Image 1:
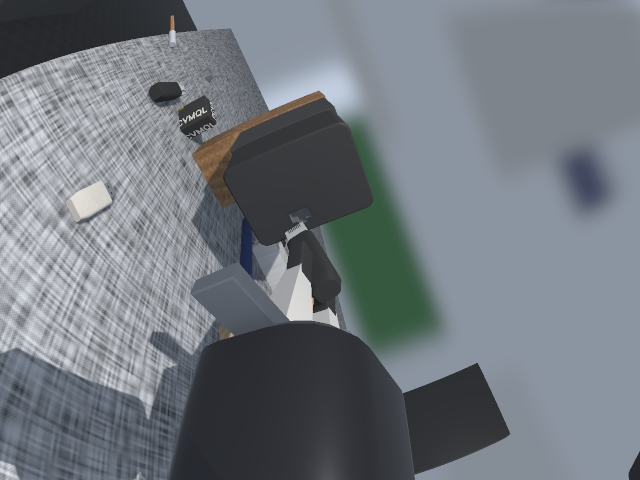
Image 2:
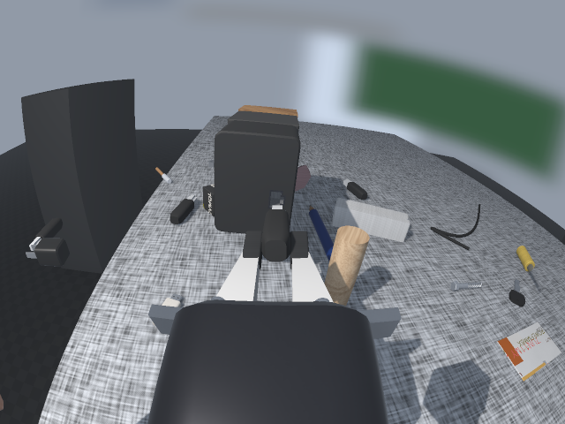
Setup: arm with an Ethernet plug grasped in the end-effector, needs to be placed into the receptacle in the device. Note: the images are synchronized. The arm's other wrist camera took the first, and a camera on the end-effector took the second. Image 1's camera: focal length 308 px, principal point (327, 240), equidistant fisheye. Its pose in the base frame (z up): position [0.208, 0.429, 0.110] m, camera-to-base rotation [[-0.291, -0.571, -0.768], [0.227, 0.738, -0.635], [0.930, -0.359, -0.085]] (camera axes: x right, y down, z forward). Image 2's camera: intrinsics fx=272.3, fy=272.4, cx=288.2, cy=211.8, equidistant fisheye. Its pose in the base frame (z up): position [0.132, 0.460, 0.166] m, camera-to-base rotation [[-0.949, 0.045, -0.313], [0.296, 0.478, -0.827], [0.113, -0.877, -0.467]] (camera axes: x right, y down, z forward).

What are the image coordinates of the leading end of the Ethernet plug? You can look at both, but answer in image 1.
(296, 231)

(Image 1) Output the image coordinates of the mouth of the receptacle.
(300, 215)

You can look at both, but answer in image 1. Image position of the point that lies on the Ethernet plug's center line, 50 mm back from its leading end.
(322, 282)

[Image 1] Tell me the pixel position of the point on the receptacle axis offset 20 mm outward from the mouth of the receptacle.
(302, 232)

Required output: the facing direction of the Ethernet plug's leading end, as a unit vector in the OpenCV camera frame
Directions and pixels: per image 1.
[-0.30, -0.46, 0.84]

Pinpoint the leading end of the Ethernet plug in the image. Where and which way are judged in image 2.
(277, 213)

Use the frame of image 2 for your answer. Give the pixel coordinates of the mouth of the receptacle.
(275, 199)

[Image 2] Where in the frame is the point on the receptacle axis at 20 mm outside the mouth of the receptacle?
(274, 213)

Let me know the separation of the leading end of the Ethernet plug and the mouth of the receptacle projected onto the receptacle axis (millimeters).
12.3 mm

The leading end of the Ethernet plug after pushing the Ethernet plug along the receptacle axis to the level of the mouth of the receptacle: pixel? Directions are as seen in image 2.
(278, 205)

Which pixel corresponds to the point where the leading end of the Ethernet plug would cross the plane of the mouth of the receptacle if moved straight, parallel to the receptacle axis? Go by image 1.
(295, 220)

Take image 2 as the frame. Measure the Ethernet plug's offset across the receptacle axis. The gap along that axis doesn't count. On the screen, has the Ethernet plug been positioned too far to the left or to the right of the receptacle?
It has been positioned too far to the right.

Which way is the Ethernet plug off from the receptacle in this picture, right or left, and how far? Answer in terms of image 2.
Right, 2.1 mm

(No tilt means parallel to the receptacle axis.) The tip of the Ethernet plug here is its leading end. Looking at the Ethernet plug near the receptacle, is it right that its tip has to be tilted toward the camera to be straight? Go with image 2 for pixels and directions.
Yes

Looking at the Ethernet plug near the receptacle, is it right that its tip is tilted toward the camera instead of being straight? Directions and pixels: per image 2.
No

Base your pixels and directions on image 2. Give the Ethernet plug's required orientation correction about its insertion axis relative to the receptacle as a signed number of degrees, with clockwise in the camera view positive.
7°

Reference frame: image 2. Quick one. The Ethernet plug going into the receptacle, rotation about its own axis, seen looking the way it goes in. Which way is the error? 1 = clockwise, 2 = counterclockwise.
2

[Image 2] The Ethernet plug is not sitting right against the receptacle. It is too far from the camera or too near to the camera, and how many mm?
Too far from the camera, by 4.0 mm.

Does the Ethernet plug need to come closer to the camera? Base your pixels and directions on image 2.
Yes.

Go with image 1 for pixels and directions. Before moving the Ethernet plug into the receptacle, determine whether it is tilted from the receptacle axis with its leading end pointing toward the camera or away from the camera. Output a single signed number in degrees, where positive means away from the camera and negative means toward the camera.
4
